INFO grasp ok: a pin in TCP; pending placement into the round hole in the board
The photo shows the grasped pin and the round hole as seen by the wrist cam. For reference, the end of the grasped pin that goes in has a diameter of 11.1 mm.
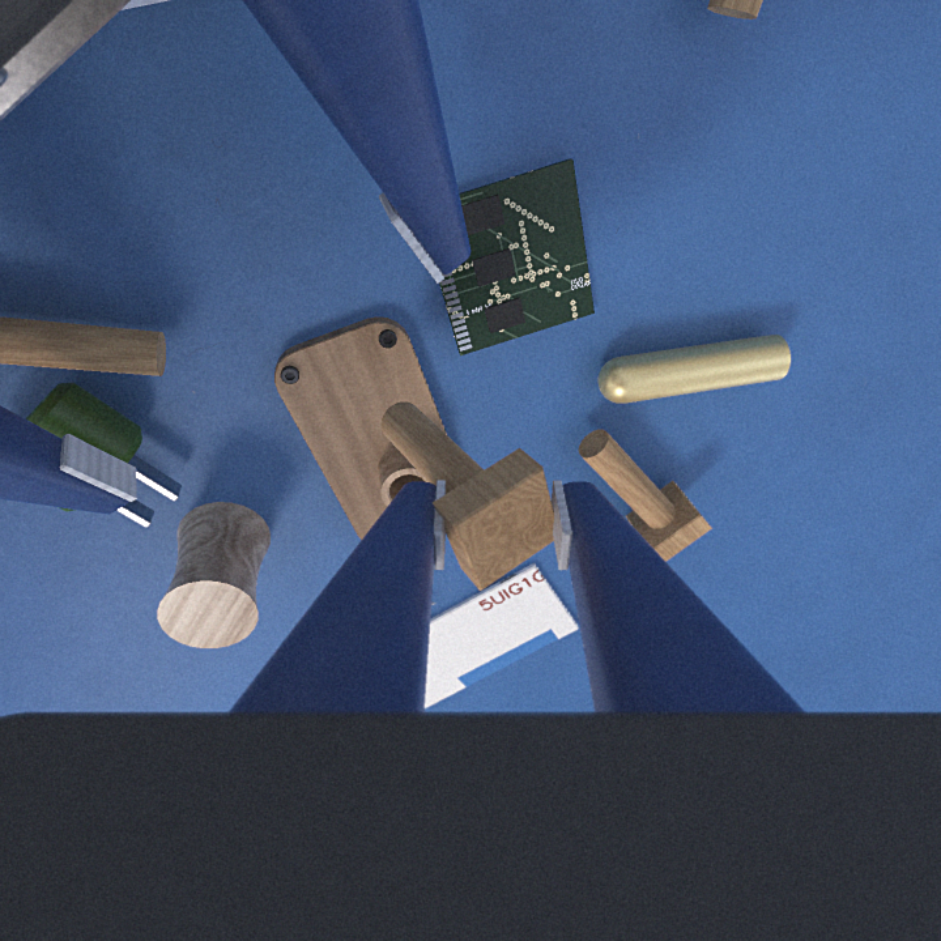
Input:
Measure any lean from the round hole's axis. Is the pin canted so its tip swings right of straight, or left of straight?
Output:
Left
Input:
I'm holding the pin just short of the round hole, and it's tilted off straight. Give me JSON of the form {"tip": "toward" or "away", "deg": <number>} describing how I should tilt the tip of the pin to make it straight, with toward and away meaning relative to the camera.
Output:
{"tip": "away", "deg": 2.3}
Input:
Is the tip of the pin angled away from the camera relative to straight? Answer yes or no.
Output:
no
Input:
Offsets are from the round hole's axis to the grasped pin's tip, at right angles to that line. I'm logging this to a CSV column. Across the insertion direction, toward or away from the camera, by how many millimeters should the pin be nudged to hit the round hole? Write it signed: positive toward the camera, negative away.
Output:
-28
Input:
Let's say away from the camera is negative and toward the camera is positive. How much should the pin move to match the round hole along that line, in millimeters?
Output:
-28 mm
